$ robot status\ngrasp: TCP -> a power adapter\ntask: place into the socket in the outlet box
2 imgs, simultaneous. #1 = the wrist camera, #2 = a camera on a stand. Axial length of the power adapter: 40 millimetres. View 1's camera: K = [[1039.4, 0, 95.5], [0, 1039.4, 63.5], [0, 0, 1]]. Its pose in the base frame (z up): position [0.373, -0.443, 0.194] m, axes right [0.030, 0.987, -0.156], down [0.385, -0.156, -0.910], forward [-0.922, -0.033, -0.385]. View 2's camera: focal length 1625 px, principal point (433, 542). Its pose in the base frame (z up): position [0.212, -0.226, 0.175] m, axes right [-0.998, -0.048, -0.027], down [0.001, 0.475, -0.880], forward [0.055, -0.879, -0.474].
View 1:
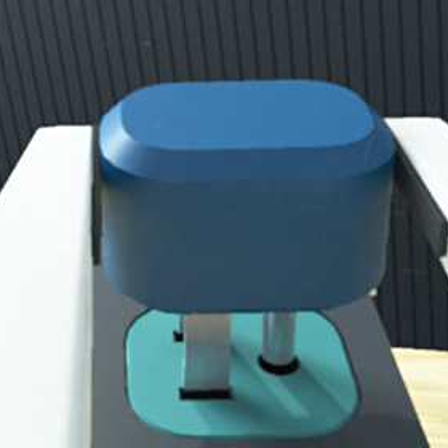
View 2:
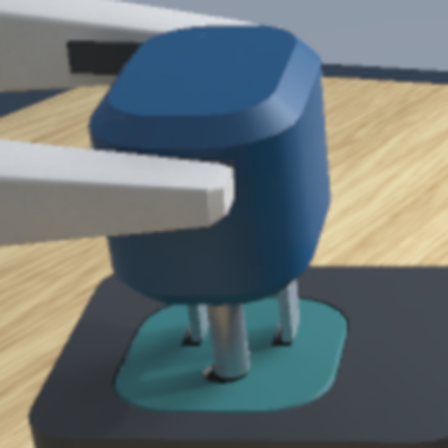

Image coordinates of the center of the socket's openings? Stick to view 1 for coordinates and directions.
(237, 362)

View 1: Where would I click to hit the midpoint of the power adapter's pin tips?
(237, 357)

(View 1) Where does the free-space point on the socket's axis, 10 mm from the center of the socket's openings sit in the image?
(239, 305)

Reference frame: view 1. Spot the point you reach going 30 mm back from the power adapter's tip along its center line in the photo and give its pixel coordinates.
(242, 177)

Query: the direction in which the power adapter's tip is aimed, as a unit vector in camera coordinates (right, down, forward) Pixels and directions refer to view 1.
[0.03, 0.92, 0.39]

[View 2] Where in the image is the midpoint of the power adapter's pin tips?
(240, 350)

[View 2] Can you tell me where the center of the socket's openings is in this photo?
(233, 351)

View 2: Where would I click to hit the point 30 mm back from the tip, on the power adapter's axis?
(215, 141)

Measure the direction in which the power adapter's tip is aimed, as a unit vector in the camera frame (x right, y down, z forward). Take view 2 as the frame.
[0.04, 0.81, 0.58]

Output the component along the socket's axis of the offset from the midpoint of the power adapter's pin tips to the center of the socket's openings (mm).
0.2 mm

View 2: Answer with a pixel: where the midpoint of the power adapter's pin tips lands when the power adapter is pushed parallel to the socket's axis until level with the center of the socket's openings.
(240, 351)

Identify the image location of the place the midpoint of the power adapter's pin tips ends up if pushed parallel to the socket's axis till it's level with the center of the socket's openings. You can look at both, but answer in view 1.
(237, 358)

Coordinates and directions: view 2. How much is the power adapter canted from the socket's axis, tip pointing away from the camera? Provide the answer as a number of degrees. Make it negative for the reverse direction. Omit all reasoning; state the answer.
0

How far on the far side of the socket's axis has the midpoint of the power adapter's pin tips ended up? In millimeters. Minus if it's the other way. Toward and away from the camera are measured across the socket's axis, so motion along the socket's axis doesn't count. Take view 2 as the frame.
-0.3

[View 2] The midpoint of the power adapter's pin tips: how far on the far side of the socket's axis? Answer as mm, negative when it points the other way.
-0.3

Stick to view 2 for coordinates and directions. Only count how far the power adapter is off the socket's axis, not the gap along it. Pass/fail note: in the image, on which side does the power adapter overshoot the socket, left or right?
Right
